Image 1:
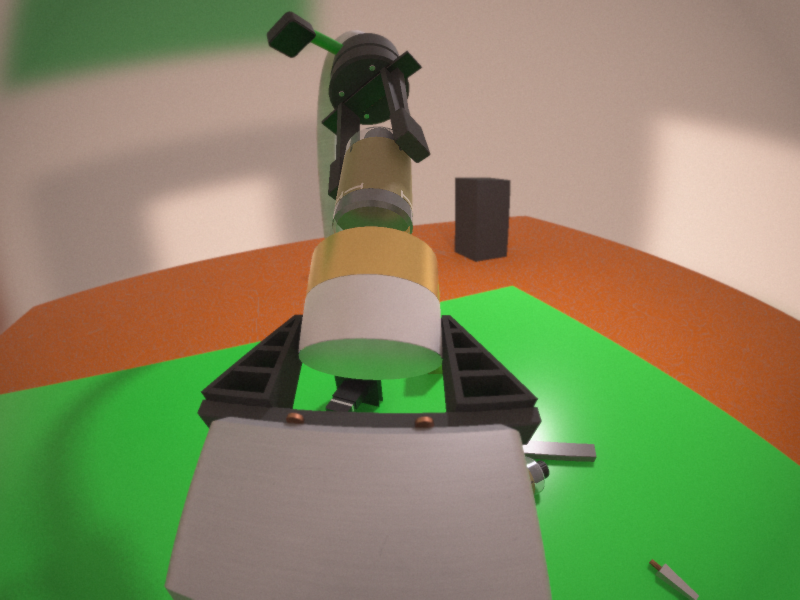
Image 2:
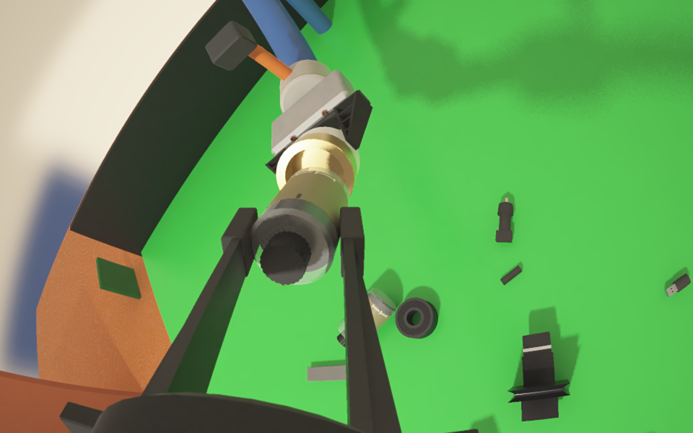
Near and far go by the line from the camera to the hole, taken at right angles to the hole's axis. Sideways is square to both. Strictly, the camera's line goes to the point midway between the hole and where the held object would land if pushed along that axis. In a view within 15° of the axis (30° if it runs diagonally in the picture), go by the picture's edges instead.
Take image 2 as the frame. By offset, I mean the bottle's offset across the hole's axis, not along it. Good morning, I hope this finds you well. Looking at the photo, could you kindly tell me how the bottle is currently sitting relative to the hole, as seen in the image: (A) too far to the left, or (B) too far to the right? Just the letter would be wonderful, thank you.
B
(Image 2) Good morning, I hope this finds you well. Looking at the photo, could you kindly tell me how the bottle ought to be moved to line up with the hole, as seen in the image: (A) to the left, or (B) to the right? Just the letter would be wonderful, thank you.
A
